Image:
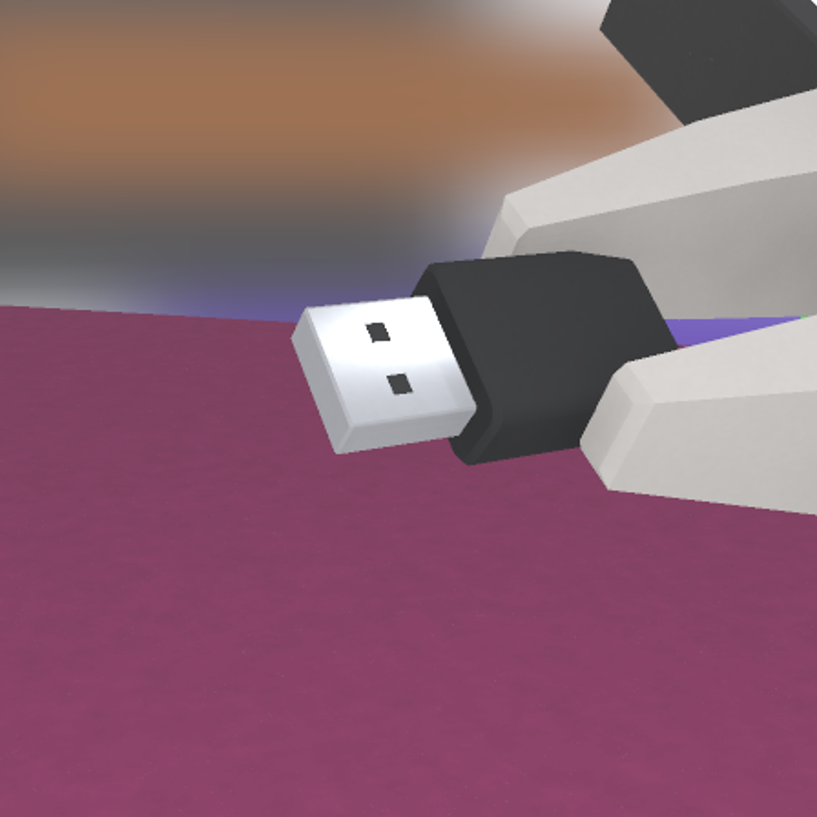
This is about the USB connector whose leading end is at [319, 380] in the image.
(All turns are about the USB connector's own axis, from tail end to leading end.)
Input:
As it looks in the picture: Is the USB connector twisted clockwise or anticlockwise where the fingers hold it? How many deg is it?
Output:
Clockwise, 12°
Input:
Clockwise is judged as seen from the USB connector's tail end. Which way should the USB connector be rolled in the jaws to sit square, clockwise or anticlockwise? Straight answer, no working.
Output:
Clockwise
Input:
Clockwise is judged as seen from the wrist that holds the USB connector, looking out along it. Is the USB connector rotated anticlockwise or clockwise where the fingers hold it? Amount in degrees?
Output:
Anticlockwise, 12°
